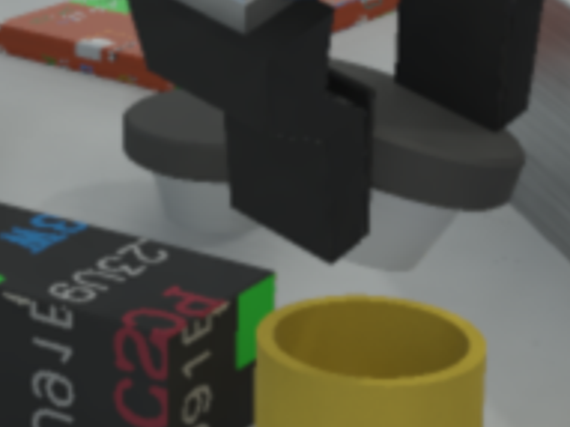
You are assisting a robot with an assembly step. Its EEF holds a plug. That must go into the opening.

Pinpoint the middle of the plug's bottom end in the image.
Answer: (345, 237)
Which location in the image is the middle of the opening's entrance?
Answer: (370, 338)
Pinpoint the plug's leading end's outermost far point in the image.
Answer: (344, 216)
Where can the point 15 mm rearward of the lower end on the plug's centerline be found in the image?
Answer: (376, 155)
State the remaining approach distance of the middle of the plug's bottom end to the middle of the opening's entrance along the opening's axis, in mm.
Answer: 16 mm
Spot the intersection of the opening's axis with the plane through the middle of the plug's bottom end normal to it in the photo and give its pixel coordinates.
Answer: (373, 246)
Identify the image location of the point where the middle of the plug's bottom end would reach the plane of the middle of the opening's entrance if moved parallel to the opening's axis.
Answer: (342, 327)
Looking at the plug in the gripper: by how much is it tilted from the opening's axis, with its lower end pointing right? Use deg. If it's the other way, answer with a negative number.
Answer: -18
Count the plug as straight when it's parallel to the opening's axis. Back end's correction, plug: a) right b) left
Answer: b
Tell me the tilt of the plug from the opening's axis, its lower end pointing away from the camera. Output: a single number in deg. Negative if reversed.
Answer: -4
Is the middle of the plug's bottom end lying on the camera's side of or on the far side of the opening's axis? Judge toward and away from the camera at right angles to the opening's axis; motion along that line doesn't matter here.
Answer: Far side
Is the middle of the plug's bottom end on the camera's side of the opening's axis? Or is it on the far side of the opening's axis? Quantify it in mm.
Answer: 4 mm to the far side
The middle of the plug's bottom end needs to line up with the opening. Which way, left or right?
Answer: Right
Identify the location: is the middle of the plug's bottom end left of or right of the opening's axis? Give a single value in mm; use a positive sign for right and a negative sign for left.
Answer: -5
